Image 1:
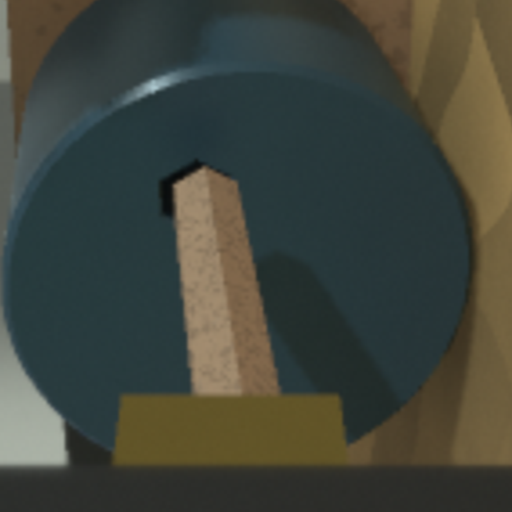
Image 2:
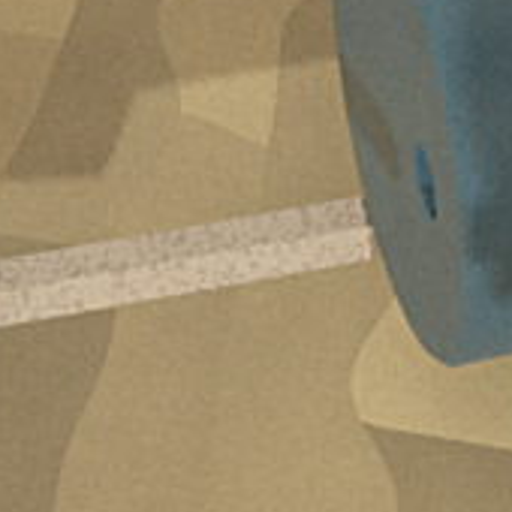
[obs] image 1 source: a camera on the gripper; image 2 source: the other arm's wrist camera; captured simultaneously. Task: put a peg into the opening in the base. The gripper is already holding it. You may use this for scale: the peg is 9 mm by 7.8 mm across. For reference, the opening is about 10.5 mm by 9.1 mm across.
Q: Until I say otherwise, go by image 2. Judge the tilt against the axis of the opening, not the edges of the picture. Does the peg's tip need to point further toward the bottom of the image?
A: No
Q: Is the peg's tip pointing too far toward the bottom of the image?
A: Yes
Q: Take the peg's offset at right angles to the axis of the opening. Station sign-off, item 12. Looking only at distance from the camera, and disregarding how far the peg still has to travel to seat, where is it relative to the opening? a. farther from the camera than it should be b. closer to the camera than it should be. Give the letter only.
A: b
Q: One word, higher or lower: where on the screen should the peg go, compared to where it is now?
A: higher
